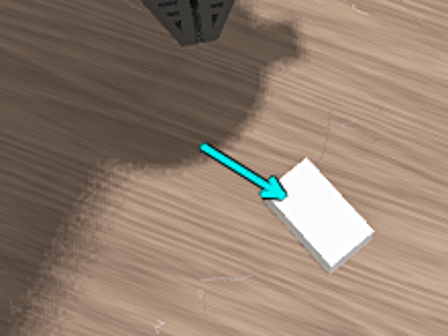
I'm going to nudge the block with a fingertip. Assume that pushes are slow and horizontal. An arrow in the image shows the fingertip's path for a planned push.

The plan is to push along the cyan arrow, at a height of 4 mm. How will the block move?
It slides along with almost no turn.
